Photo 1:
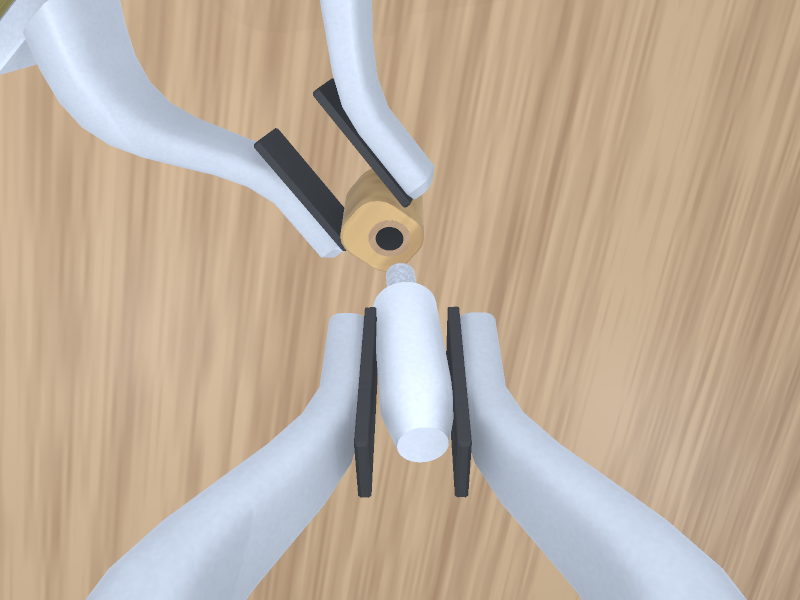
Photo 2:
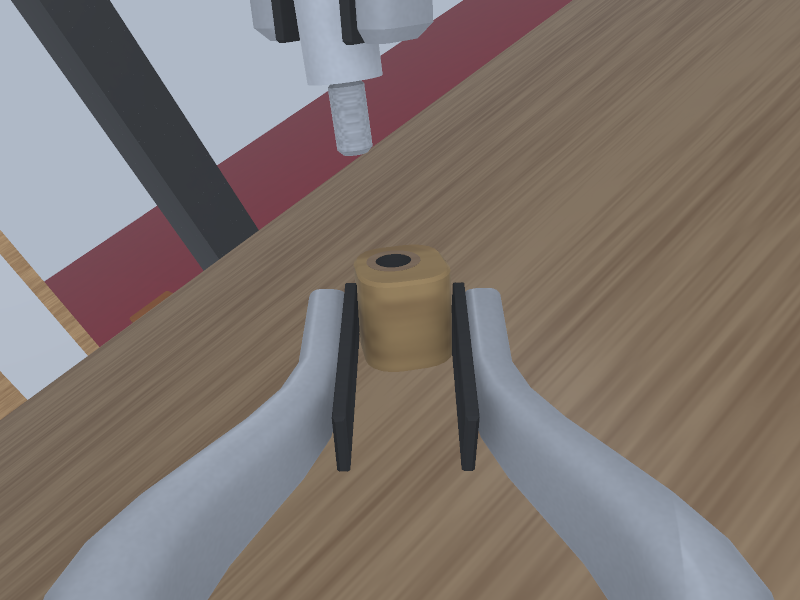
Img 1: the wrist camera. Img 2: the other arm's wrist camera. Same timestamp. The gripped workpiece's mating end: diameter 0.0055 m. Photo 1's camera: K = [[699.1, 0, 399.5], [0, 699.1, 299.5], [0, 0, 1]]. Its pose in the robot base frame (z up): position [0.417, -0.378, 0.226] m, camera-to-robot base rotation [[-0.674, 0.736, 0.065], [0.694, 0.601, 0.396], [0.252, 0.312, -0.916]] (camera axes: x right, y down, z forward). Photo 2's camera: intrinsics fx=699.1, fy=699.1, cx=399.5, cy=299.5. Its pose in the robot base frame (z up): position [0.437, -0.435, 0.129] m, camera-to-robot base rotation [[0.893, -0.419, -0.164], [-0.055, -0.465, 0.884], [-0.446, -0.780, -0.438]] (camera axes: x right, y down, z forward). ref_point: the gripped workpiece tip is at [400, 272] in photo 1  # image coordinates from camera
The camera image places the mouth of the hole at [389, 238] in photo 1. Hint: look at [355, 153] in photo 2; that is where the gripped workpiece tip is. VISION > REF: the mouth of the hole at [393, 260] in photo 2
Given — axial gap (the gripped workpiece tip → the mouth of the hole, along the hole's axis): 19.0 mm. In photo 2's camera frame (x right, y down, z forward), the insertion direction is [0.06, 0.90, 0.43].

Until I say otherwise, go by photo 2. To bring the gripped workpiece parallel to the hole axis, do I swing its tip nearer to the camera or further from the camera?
Further
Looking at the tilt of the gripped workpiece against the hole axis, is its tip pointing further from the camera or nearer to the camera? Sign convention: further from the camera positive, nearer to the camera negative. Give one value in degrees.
-3
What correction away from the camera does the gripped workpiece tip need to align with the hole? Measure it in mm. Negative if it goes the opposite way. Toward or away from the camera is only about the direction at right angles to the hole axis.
1
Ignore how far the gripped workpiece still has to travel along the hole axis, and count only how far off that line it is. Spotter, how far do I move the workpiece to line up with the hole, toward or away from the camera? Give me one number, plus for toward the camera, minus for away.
-1 mm
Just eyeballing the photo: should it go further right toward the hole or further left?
It should go further right.
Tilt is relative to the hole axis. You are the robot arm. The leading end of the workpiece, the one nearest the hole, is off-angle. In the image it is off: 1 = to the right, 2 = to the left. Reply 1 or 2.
1
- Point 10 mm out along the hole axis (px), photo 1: [388, 264]
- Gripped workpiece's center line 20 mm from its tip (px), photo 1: [409, 340]
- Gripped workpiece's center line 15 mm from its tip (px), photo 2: [341, 51]
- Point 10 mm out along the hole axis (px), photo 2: [389, 203]
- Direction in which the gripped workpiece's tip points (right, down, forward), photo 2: [0.12, 0.92, 0.38]
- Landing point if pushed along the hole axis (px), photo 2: [365, 266]
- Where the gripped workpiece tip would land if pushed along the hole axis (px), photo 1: [400, 221]
